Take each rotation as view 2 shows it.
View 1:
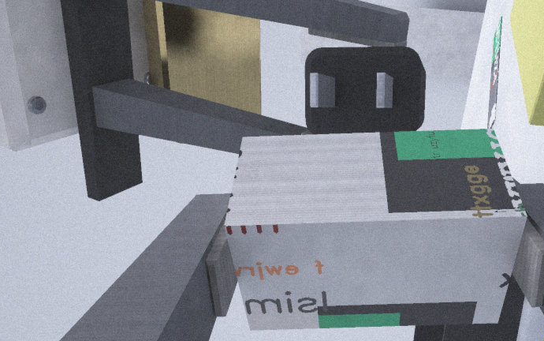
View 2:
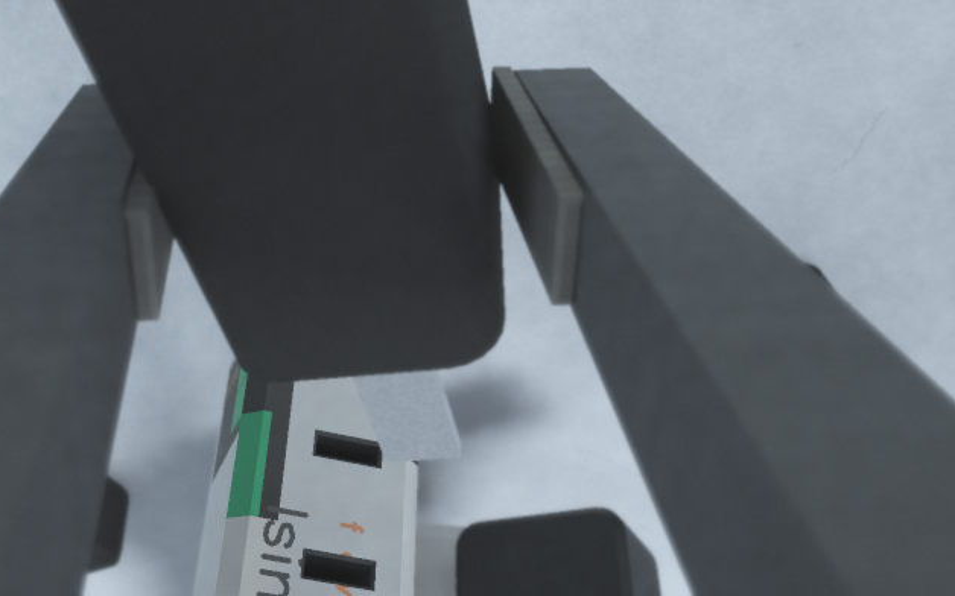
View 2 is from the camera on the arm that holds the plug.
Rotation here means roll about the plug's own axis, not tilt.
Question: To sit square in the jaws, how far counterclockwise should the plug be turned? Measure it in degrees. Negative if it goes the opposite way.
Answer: 8
